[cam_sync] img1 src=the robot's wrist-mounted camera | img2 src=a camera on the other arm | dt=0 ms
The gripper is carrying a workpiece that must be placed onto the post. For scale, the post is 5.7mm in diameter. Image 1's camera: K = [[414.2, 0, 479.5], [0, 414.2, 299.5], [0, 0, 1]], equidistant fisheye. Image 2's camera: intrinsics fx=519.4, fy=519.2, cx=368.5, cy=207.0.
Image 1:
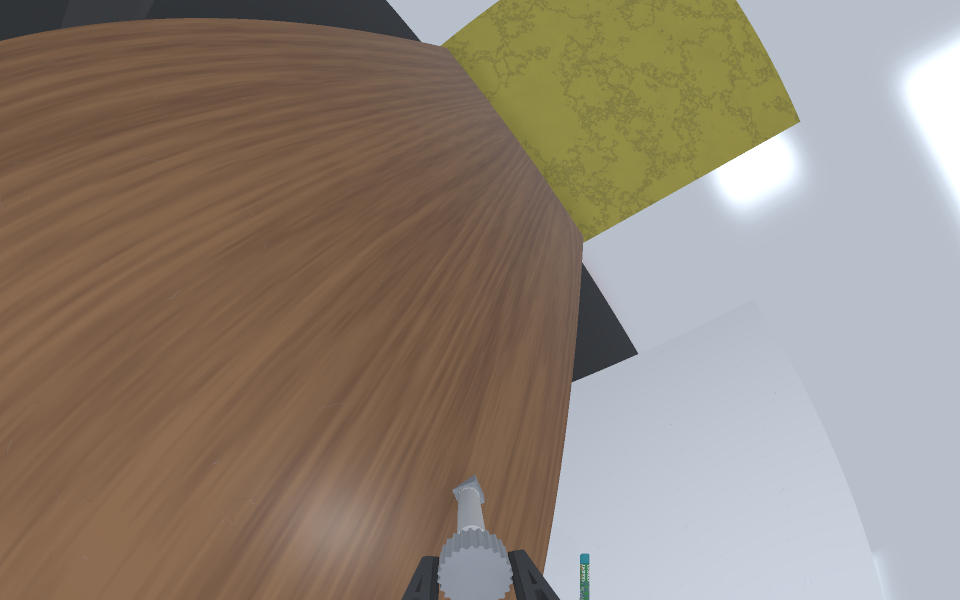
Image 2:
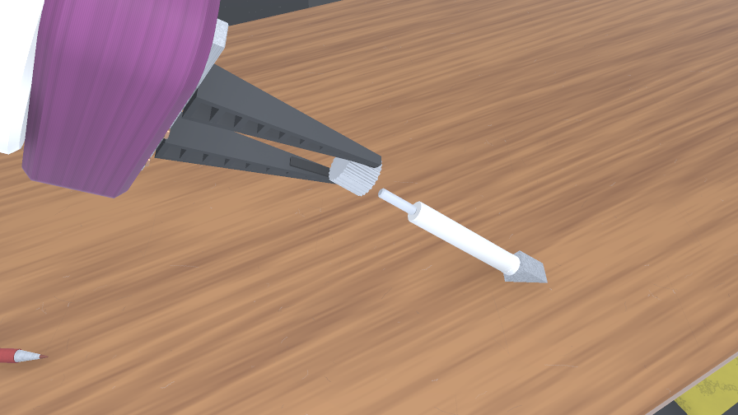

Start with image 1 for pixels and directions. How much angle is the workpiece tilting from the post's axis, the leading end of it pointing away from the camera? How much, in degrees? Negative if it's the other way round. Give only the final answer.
0
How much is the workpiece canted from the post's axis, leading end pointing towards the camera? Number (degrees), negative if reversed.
0
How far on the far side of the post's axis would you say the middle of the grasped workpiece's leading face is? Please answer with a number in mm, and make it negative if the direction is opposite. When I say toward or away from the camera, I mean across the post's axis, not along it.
-5.0
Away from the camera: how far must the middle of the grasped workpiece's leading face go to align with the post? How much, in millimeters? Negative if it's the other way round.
5.0
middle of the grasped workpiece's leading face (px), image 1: [473, 557]
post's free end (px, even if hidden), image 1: [473, 560]
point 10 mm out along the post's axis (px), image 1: [474, 570]
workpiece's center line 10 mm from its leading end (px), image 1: [474, 568]
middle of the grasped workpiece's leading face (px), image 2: [368, 176]
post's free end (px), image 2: [380, 192]
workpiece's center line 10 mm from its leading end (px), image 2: [354, 168]
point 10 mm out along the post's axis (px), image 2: [366, 184]
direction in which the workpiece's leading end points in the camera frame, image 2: [0.80, 0.43, 0.42]
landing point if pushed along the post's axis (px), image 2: [382, 184]
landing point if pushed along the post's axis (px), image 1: [472, 548]
